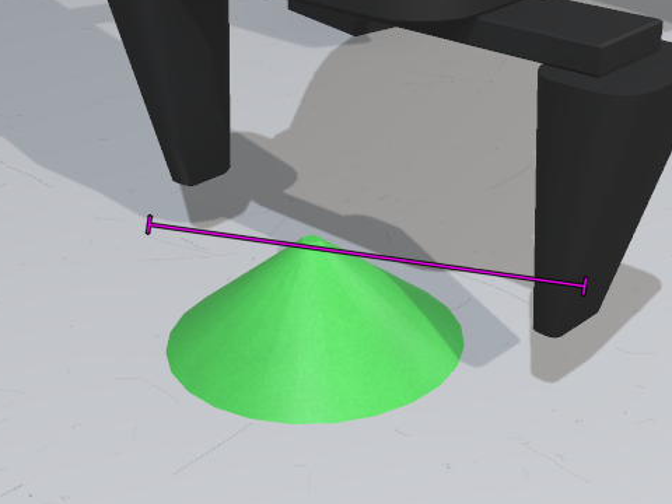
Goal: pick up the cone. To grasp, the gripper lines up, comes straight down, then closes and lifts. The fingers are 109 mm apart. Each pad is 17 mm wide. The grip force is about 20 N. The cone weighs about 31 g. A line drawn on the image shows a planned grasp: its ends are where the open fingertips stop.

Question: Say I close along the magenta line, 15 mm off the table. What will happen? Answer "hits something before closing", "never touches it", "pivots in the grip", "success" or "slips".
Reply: slips
